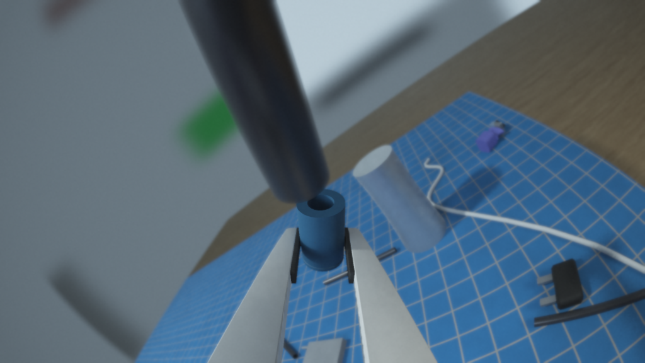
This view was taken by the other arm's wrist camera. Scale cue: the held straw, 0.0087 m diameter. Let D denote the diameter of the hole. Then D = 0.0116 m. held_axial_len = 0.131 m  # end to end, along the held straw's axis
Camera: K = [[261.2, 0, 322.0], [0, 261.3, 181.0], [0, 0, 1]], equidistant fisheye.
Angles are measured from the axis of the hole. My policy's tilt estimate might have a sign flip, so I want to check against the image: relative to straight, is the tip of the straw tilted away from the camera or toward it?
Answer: The tip is tilted away from the camera.
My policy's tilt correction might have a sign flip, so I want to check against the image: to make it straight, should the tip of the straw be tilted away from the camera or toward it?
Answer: The tip should be tilted toward the camera.
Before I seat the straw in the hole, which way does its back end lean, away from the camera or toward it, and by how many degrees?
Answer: Toward the camera, by 14 degrees.
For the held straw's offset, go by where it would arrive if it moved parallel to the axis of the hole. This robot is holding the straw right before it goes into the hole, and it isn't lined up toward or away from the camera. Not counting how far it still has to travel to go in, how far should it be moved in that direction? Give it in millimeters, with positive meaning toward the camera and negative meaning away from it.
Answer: -58 mm
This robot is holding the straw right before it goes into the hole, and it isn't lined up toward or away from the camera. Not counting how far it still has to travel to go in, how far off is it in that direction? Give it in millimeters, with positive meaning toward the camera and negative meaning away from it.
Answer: +58 mm
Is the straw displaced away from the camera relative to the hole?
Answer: No
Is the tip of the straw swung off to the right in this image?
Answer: Yes.
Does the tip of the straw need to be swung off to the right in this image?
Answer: No.
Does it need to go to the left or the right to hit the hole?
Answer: right
